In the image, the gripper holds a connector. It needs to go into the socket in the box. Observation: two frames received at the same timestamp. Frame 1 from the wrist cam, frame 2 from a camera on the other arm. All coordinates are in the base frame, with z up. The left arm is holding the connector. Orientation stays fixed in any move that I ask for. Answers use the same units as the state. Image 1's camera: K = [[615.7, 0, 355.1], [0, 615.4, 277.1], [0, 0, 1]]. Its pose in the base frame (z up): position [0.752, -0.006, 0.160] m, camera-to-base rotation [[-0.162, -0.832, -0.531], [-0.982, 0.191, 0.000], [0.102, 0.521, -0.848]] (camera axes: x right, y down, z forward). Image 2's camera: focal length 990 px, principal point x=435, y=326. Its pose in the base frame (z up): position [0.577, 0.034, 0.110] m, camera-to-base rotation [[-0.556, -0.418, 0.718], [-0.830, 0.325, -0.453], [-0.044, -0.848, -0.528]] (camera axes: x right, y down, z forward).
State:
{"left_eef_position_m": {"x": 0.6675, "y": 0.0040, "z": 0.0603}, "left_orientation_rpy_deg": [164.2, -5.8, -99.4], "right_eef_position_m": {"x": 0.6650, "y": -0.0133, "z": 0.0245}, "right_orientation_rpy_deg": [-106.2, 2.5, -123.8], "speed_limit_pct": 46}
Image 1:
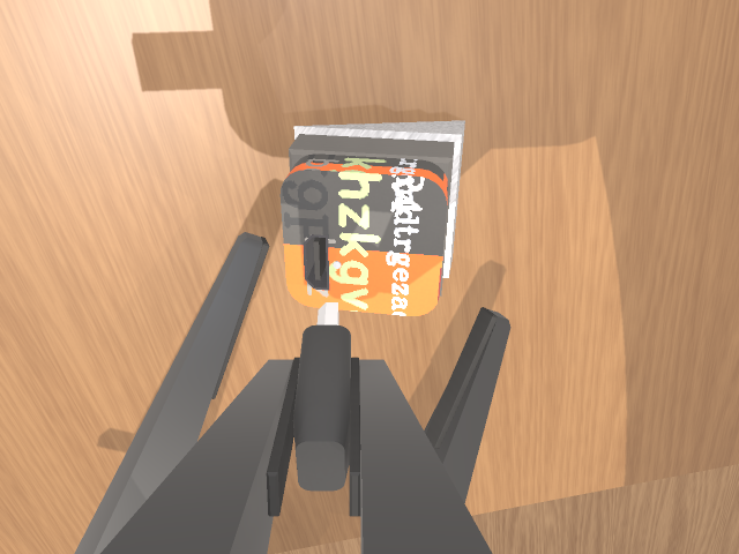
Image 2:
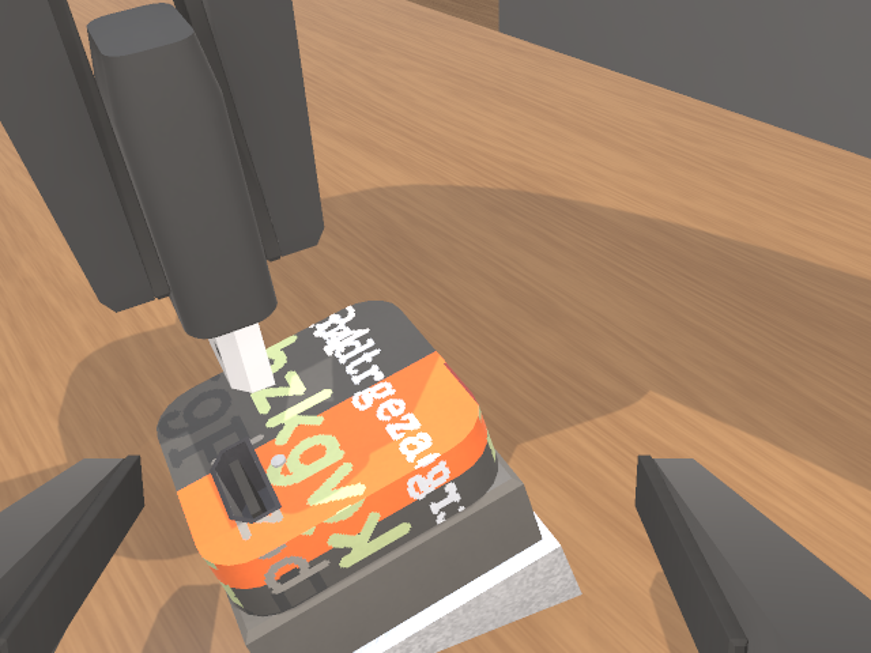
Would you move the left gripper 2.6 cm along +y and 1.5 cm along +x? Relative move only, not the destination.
{"x": 0.0150, "y": 0.0260, "z": 0.0000}

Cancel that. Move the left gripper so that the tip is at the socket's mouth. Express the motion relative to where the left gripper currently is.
{"x": 0.0048, "y": 0.0009, "z": -0.0213}
